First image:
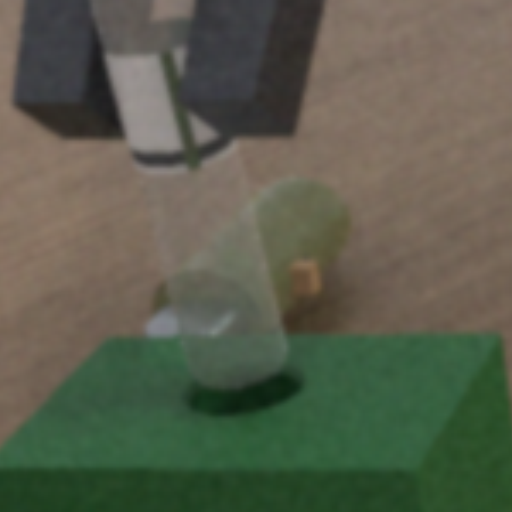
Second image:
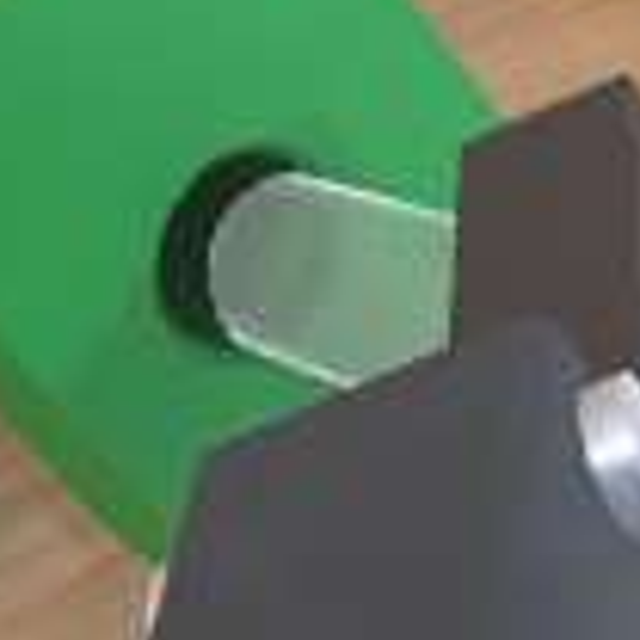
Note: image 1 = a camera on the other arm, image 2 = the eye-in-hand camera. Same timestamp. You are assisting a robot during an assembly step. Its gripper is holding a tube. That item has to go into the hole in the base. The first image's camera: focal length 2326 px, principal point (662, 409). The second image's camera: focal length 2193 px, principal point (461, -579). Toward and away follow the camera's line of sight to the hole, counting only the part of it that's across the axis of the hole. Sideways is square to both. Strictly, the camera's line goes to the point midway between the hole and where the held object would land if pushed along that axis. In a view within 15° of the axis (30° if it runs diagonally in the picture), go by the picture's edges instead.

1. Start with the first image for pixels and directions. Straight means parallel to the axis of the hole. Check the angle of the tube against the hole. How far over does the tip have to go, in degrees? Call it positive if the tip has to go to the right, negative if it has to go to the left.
-3°
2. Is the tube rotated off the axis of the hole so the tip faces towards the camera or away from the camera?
away
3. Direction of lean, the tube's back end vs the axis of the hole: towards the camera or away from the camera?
towards
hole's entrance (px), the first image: (243, 388)
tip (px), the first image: (240, 366)
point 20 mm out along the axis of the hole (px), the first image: (210, 212)
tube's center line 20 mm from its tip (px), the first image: (196, 194)
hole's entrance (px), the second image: (251, 253)
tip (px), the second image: (272, 259)
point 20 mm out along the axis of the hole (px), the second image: (433, 335)
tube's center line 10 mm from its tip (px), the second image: (371, 292)
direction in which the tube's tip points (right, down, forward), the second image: [-0.63, 0.10, 0.77]
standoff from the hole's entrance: 2.6 mm
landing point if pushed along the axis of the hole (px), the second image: (251, 249)
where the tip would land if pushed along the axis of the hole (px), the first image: (244, 389)
